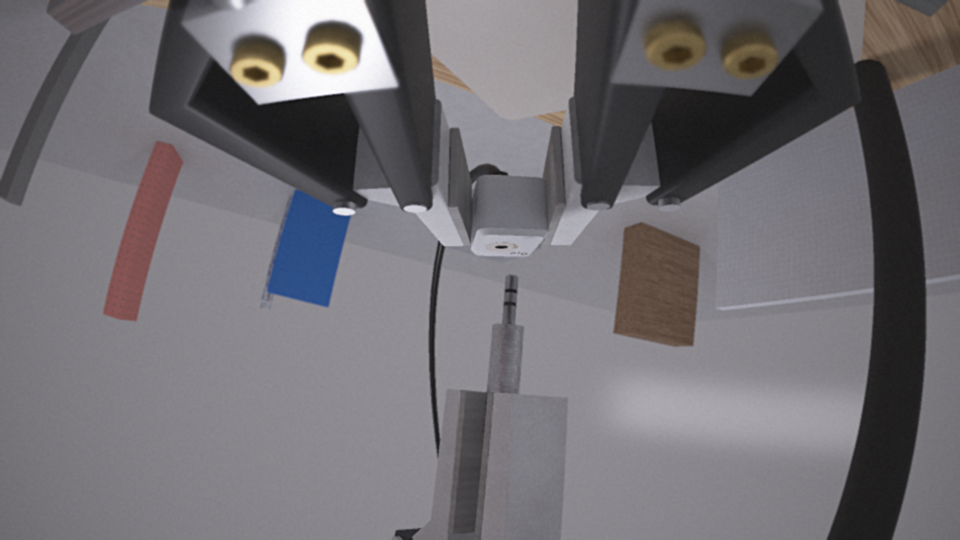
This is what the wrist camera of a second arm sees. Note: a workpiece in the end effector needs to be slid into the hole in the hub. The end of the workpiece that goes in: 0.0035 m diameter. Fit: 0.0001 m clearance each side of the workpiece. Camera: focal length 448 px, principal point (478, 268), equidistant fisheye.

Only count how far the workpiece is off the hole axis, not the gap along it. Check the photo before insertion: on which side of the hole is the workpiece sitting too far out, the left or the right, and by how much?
The right, 3 mm
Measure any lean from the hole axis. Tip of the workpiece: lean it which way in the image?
Left
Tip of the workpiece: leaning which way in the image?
Right
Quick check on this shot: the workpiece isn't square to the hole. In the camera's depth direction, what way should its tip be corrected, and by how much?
Toward the camera, 4°
